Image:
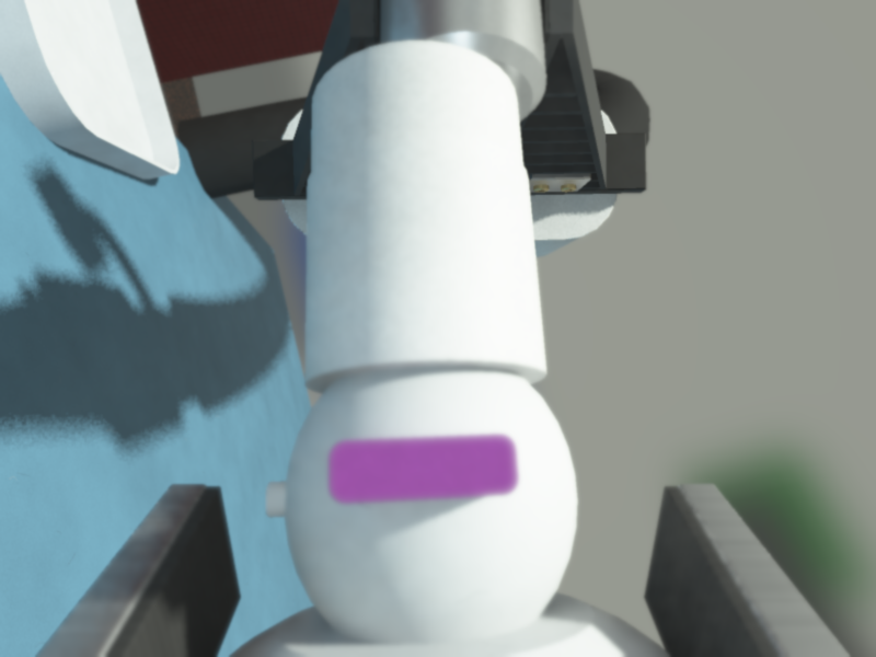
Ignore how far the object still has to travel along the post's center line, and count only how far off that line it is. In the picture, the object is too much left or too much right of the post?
Too much left
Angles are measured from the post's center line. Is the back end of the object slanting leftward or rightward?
It slants rightward.
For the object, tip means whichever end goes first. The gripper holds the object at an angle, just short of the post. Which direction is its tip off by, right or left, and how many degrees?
Left, 2 degrees
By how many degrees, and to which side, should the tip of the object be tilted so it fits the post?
2° to the right
